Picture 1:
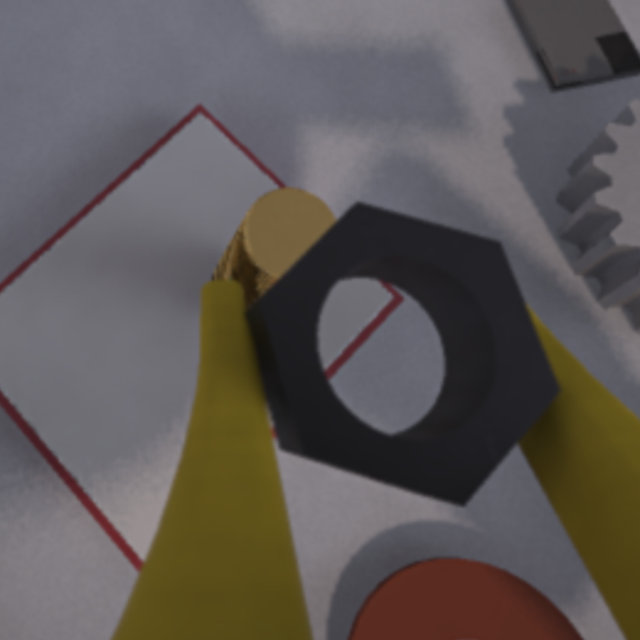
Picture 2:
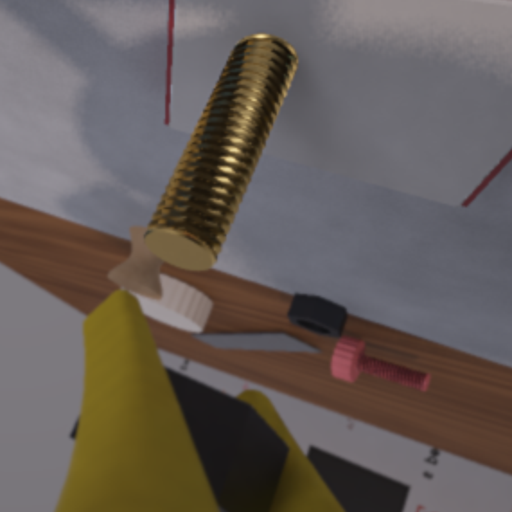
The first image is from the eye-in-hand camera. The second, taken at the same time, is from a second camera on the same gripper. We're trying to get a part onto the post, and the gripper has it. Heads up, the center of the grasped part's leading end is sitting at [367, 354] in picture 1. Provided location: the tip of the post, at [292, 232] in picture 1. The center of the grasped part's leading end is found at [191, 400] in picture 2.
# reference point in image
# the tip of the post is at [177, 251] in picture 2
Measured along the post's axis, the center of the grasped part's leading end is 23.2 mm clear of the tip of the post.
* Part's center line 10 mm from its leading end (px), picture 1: [405, 344]
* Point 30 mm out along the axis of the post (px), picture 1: [360, 155]
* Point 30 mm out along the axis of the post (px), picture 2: [96, 431]
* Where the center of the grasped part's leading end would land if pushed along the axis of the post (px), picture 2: [256, 238]
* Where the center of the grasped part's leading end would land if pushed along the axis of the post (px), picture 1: [310, 369]

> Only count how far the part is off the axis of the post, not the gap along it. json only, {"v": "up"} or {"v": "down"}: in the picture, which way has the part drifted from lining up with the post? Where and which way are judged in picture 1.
{"v": "down"}
